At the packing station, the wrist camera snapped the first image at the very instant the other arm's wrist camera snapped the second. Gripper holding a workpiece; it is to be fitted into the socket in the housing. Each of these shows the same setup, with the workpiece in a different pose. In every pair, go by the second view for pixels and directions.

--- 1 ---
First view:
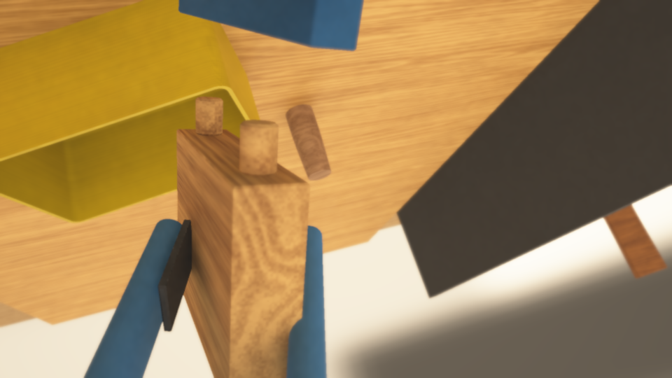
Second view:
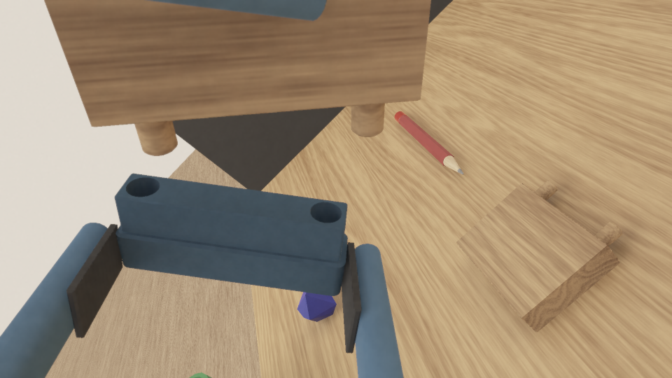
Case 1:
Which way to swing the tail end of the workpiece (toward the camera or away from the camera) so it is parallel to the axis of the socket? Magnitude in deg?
Toward, 1°
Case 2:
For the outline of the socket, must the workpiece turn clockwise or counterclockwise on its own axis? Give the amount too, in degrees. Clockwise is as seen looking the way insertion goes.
Clockwise, 13°
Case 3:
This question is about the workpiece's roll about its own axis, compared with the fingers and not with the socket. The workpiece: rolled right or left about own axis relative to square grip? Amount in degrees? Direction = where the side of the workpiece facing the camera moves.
Left, 23°
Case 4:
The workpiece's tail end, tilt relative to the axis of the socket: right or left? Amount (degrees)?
Left, 7°

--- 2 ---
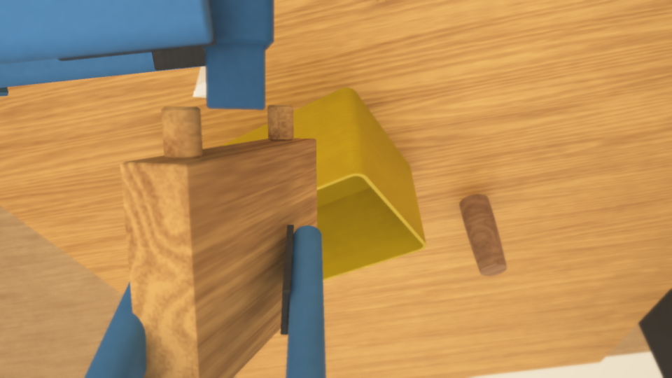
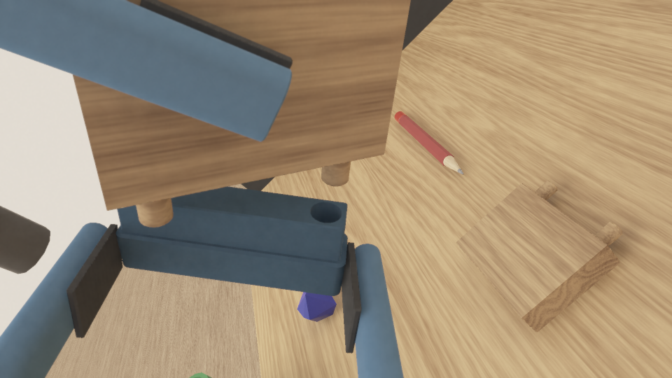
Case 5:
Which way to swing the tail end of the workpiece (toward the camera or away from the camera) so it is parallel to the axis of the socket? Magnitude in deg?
Toward, 2°
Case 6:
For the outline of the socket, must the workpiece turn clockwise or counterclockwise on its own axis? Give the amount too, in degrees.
Clockwise, 31°
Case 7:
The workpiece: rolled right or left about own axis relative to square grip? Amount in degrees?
Right, 23°
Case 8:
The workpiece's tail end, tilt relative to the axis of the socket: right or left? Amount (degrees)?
Left, 1°

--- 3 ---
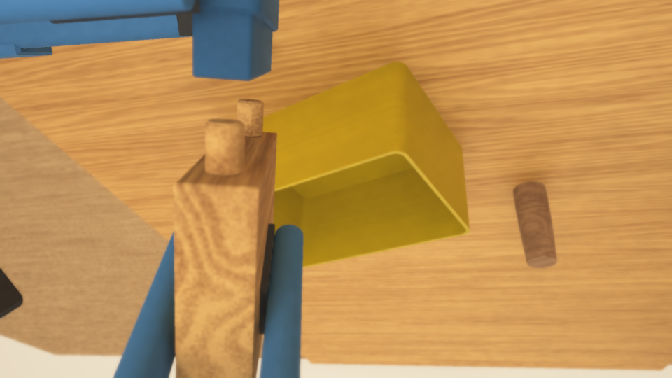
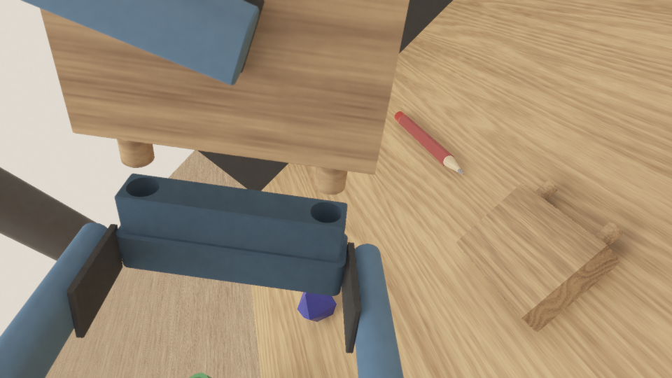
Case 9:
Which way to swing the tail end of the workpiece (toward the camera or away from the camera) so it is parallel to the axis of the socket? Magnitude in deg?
0°
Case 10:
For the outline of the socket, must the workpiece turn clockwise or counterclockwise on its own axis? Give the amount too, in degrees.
0°
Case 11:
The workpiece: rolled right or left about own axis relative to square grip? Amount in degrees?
0°
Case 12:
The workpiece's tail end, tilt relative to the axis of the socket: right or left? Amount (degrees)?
0°

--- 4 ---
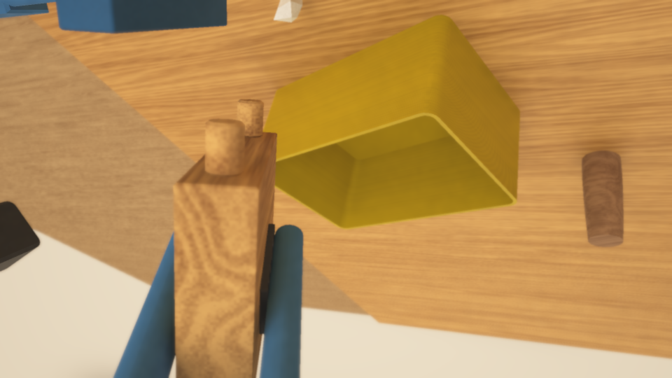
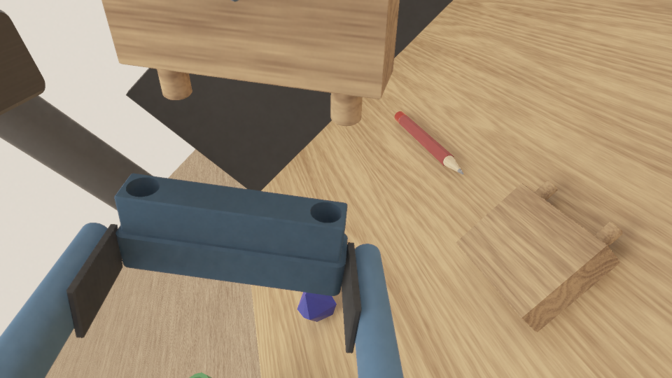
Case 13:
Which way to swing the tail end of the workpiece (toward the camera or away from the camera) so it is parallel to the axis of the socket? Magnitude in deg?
Toward, 1°
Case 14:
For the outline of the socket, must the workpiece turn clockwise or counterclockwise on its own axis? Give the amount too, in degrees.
Counterclockwise, 11°
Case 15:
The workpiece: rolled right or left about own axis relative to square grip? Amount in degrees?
0°
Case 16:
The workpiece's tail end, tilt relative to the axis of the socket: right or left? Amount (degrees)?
Left, 5°
